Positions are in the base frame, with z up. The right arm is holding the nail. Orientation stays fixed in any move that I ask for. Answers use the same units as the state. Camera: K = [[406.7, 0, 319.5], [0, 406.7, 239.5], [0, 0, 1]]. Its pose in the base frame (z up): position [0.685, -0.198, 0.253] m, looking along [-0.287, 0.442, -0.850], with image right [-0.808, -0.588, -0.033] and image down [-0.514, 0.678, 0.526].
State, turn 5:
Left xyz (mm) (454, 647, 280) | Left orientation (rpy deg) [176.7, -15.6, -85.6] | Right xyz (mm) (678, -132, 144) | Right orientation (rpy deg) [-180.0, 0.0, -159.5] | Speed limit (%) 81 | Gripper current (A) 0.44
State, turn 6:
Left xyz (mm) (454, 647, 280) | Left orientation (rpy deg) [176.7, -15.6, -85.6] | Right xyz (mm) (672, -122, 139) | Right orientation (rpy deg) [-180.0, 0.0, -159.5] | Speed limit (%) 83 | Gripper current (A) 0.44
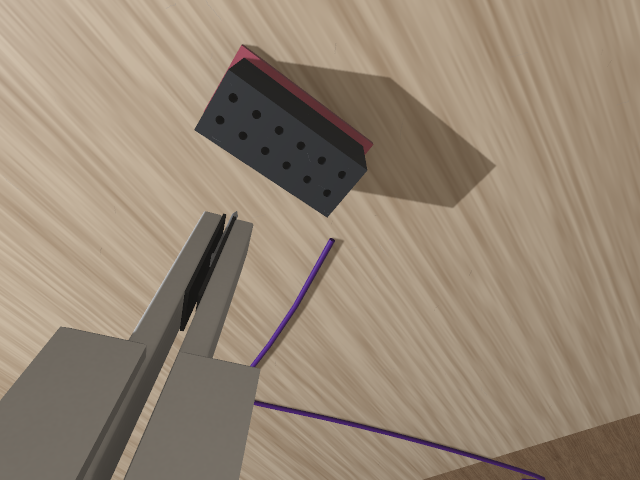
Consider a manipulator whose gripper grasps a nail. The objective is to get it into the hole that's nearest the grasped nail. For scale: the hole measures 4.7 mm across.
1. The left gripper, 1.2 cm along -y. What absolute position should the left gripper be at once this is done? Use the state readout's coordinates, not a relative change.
(454, 635, 280)
